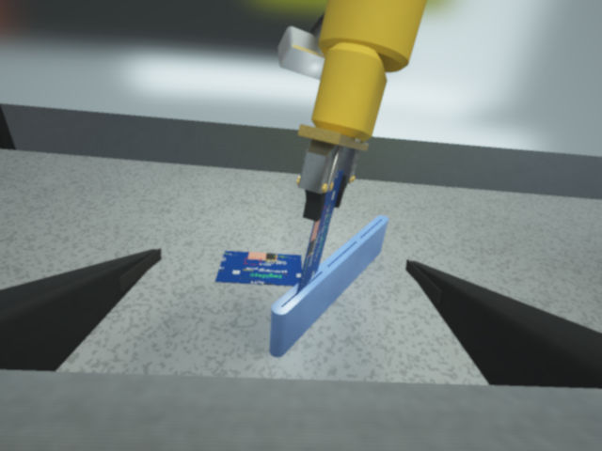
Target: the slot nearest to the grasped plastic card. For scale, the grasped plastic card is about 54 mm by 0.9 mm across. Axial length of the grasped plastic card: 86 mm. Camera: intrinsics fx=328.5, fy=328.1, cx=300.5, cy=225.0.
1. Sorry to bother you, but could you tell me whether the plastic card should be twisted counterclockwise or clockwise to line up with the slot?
Clockwise
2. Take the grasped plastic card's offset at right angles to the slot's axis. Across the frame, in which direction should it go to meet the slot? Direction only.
left
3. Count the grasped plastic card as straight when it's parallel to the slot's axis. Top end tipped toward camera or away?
away
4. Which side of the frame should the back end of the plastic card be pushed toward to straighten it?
Left
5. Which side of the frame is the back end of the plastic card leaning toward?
Right
